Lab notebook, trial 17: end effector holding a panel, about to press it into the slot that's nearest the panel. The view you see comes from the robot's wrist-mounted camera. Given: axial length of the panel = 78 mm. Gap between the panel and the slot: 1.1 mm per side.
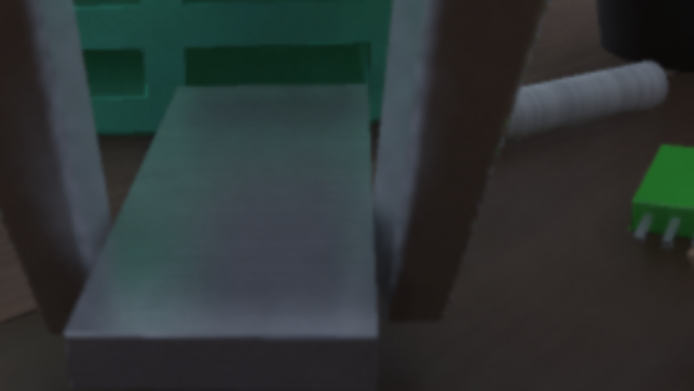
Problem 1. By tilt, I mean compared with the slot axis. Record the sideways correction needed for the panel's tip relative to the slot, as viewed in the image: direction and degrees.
Left, 3°

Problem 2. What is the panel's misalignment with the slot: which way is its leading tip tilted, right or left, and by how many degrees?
Right, 3 degrees
